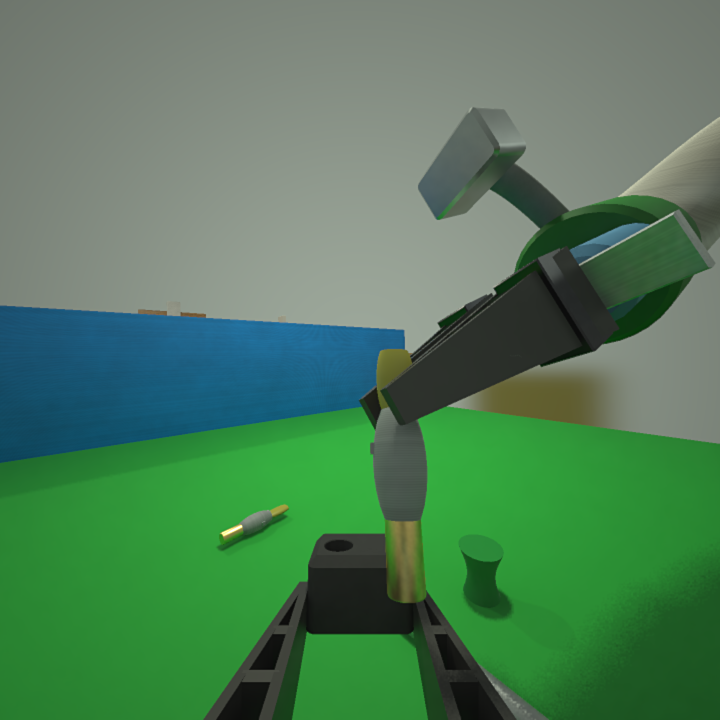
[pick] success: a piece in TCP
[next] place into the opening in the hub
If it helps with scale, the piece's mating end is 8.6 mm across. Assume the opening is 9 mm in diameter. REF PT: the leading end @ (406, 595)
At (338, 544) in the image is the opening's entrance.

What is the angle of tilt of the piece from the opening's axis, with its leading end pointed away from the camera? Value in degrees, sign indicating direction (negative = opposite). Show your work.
If it were straight, the piece would be seen about 62° from end-on
It's seen about 72° from end-on
Its tail end leans 72 - 62 = 10° farther from the camera, so its leading end points closer to the camera
=> -10

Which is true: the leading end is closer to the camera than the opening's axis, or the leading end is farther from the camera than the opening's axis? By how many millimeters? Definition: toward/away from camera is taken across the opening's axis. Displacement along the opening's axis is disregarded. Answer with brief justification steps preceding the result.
Leading end at (406, 595), opening at (338, 544)
Gap along the axis ≈ 0.8 mm
Pushed straight in, it lands at (406, 599)
Its miss has a component of 52.3 px closer to the camera
Scale that way ≈ 1.89 px/mm
Offset = 52.3 / 1.89 = 27.7 mm
=> 27.7 mm closer

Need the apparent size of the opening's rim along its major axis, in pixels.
29

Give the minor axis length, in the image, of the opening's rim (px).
12

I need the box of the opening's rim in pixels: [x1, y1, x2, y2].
[324, 539, 353, 551]

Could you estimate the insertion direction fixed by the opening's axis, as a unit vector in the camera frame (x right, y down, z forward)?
[0.00, 0.98, -0.20]

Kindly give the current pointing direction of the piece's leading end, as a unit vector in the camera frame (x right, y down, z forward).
[0.01, 0.93, -0.36]

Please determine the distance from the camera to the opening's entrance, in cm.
10.8 cm

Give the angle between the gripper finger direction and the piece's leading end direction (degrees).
58

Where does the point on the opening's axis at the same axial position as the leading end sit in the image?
(338, 542)

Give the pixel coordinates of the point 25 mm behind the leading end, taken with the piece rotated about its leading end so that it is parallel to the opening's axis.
(403, 475)
